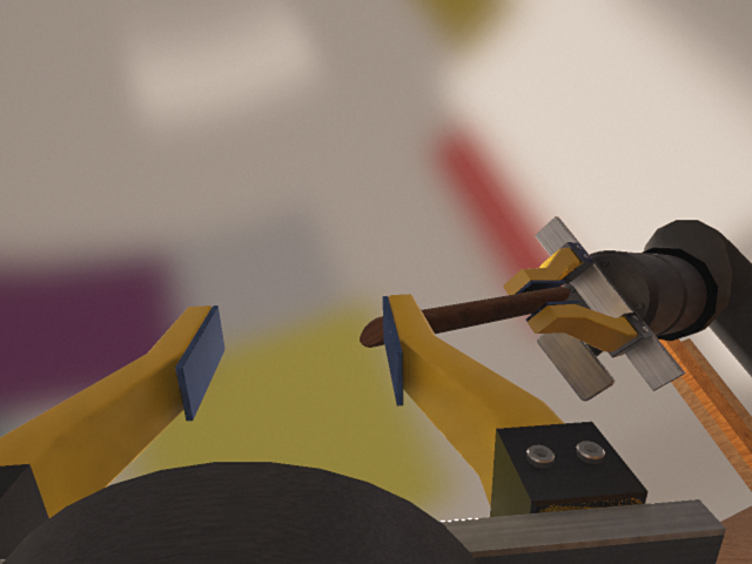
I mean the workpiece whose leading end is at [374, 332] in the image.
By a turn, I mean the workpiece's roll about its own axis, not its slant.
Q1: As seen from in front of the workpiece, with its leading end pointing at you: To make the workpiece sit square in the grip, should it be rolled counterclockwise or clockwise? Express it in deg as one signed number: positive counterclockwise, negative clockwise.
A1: 15
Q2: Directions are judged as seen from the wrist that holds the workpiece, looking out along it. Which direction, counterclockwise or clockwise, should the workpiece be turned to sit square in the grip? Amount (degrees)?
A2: 15° clockwise
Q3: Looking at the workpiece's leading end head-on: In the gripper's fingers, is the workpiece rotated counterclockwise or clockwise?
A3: Clockwise
